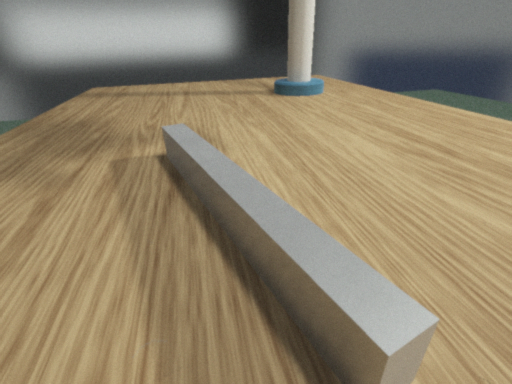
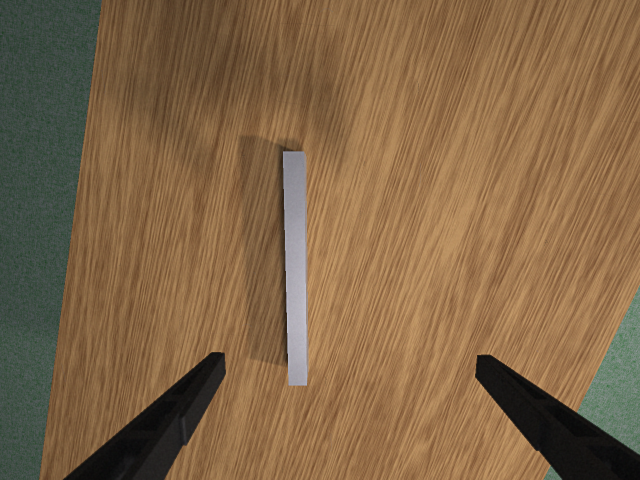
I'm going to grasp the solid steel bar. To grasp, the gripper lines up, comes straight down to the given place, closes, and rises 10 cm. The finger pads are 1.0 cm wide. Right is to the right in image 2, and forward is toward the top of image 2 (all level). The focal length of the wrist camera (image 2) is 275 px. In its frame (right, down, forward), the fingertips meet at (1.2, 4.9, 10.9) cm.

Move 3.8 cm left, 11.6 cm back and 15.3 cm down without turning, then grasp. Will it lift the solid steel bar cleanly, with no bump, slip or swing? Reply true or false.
false

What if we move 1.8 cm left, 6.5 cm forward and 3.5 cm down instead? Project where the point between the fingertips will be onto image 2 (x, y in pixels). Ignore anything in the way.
(308, 198)

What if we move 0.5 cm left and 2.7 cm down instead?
(334, 330)

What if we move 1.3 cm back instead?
(350, 393)

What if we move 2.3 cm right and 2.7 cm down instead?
(392, 331)

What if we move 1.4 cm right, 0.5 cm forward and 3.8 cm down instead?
(369, 311)

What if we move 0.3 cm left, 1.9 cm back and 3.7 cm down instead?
(338, 354)

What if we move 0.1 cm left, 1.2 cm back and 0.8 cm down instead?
(344, 378)
